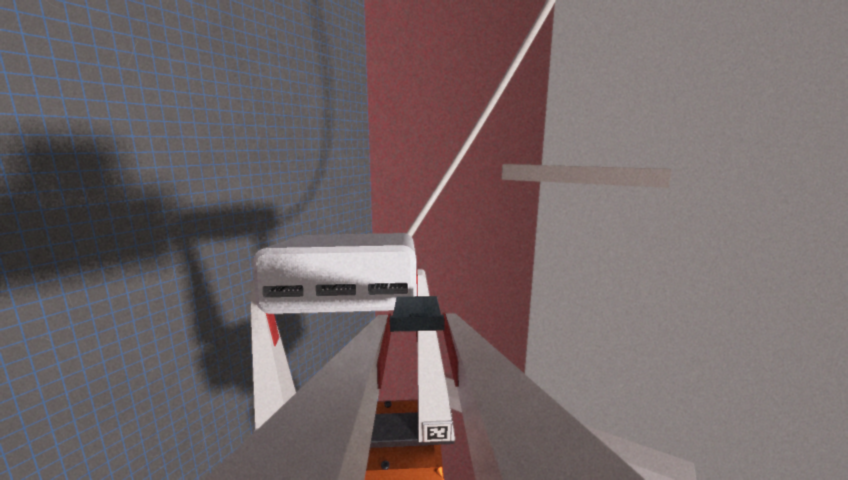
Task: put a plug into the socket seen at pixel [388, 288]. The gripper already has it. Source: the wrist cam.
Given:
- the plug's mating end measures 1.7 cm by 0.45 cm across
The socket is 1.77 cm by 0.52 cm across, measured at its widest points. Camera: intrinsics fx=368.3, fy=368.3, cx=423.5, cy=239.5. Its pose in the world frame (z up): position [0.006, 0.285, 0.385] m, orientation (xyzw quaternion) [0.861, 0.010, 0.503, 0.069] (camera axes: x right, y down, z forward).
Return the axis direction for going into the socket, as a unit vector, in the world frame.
[0.85, 0.00, -0.53]
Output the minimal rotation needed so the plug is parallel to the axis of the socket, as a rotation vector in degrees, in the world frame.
[0, 1, 0]
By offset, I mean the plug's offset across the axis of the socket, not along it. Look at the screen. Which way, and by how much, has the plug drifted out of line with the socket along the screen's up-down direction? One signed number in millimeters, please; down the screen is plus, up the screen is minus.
+2.5 mm
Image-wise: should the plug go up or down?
Up
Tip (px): (416, 301)
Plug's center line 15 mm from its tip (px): (416, 312)
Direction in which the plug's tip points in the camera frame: [-0.02, -0.10, 0.99]
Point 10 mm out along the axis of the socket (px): (386, 294)
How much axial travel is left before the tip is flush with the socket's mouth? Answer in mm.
Hard to tell from nearly end-on: probably 5 to 23 mm. A look from the side would help.
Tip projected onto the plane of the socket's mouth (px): (415, 293)
